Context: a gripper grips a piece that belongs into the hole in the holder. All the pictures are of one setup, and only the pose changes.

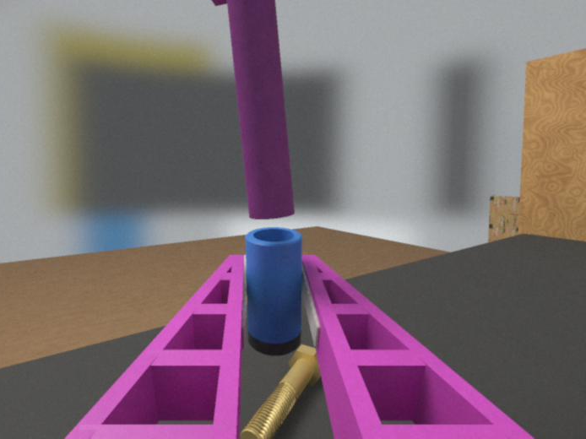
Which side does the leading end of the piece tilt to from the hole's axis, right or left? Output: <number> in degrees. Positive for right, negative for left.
5.1
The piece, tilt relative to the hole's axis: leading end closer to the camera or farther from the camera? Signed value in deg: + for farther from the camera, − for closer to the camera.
-5.1
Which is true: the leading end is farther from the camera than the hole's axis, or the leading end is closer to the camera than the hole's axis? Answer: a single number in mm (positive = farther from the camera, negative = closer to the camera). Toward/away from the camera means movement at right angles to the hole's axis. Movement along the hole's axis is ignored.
-9.0
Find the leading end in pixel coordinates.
(271,214)
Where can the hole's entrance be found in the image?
(273,234)
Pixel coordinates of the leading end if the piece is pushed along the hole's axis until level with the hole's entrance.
(272,246)
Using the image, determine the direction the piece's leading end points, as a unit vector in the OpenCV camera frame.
[0.10, 0.99, 0.08]
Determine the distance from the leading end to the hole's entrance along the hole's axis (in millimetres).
8.1 mm

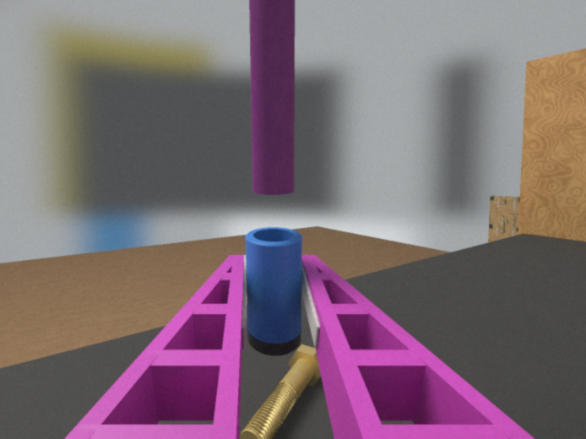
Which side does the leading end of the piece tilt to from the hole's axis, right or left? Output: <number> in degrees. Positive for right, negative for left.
0.0
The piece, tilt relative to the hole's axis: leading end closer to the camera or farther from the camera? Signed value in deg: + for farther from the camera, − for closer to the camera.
0.0
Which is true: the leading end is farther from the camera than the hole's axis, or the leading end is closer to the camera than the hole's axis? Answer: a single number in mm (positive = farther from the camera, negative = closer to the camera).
0.0
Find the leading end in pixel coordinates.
(273,191)
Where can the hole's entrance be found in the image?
(273,234)
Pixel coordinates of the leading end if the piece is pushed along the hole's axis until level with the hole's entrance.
(273,234)
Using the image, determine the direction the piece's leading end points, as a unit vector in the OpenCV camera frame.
[0.02, 0.98, 0.18]
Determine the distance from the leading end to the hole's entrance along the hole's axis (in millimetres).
12.4 mm

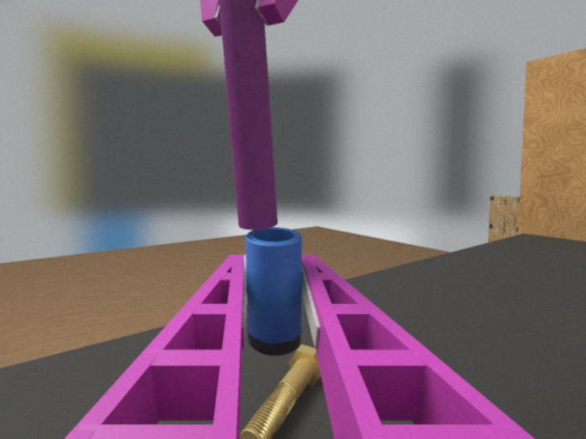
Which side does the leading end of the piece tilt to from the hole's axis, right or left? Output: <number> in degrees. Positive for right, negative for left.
3.4
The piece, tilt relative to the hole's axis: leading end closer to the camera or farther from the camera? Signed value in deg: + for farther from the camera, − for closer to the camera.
-0.5
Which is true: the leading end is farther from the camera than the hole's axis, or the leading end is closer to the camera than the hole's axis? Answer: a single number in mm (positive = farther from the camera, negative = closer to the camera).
2.3
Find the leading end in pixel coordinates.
(258,224)
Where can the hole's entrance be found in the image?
(273,234)
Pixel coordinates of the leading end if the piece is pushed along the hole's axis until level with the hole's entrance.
(258,232)
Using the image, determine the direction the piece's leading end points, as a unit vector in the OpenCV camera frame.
[0.08, 0.98, 0.17]
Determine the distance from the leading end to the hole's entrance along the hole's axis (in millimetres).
2.5 mm

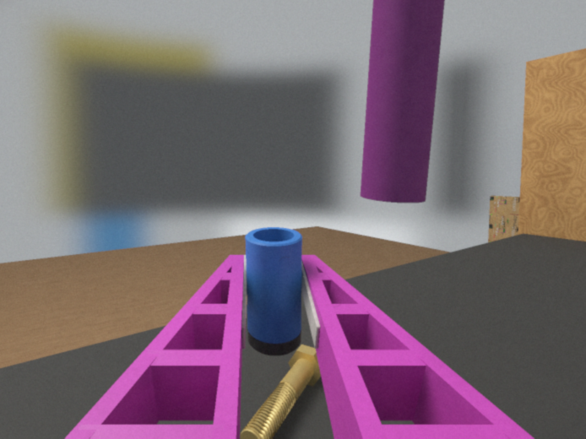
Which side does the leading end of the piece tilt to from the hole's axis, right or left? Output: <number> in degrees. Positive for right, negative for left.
-1.6
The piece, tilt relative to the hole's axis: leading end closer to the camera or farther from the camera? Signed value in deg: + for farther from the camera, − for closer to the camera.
-2.7
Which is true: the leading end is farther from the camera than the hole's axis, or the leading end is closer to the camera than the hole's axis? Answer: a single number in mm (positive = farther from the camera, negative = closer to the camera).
-21.9
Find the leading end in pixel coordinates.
(391,197)
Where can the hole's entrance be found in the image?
(273,234)
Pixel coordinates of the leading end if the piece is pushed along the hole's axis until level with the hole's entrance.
(386,276)
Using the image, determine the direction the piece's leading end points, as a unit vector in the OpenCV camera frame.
[-0.02, 0.99, 0.14]
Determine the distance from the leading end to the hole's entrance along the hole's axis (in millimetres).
15.7 mm

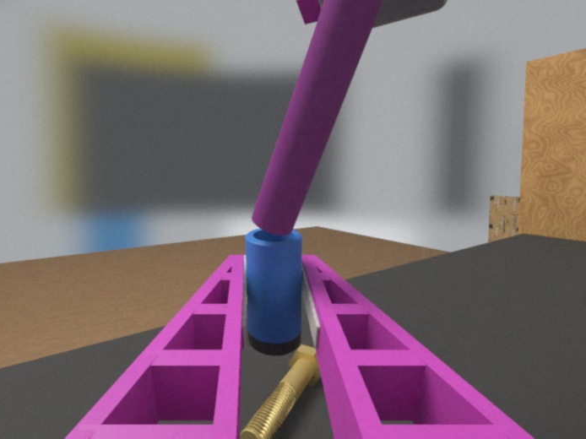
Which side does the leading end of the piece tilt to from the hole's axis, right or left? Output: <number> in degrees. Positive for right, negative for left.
-18.5
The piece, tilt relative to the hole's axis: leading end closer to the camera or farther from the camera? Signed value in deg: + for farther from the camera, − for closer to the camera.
10.1
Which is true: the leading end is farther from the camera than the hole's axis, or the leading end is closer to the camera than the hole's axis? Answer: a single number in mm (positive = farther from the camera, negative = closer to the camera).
-4.7
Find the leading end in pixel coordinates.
(271,223)
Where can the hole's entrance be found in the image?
(273,234)
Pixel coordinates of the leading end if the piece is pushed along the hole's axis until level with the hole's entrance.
(272,240)
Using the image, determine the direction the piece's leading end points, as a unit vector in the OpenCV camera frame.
[-0.29, 0.89, 0.35]
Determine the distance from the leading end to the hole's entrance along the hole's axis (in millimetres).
4.7 mm

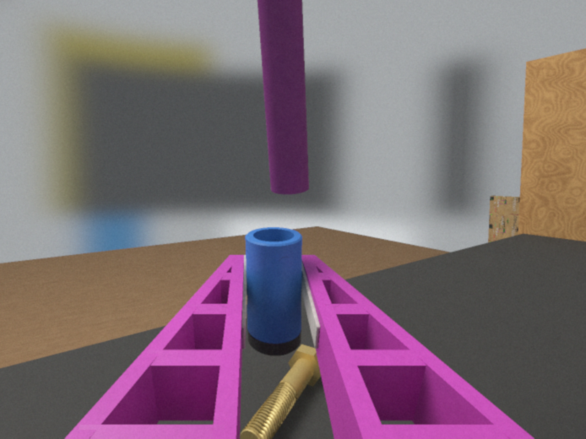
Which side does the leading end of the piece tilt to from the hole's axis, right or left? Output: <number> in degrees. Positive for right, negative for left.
3.3
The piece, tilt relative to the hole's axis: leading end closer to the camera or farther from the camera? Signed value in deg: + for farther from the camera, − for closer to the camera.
7.0
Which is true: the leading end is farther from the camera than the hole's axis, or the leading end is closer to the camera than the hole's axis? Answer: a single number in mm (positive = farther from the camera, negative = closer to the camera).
8.2
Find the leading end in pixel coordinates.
(289,188)
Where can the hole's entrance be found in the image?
(273,234)
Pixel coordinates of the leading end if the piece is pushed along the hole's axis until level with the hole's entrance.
(289,226)
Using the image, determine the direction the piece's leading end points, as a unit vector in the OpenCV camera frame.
[0.09, 0.95, 0.29]
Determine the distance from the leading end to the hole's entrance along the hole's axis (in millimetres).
11.6 mm

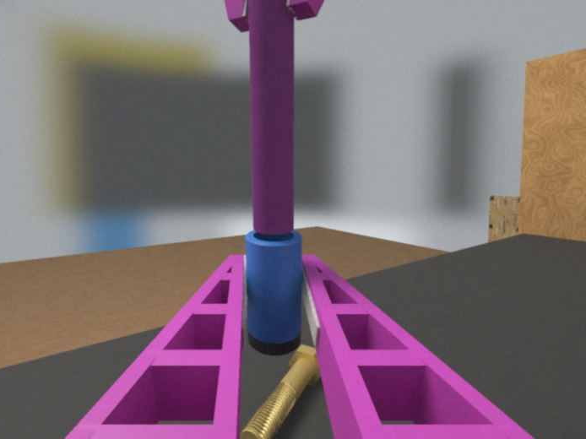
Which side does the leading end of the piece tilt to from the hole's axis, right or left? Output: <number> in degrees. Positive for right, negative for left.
0.1
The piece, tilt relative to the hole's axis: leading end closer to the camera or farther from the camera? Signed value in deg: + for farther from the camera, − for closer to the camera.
0.0
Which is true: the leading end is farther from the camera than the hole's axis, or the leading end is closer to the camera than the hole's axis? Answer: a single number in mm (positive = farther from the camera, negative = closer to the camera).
0.0
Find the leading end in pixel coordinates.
(273,228)
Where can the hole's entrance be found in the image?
(273,234)
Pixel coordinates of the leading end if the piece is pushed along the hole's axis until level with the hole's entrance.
(273,234)
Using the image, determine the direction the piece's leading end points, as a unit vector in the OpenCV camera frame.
[0.02, 0.98, 0.18]
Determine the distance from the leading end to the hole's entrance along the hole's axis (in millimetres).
2.0 mm

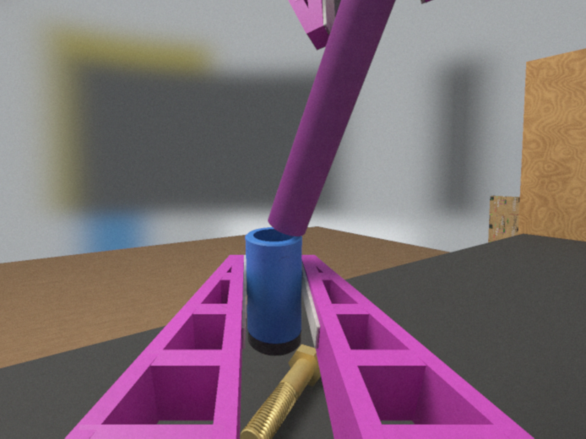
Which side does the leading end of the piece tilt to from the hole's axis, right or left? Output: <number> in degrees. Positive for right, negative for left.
-17.8
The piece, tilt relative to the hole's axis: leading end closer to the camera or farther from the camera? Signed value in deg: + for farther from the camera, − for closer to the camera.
9.3
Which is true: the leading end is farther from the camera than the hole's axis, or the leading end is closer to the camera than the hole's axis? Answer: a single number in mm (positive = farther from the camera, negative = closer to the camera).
2.3
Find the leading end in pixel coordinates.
(286,225)
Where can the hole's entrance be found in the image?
(273,234)
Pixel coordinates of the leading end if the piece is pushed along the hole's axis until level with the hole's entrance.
(286,232)
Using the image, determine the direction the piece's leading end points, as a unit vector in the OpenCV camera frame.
[-0.27, 0.90, 0.35]
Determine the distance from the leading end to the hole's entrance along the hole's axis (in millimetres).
2.1 mm
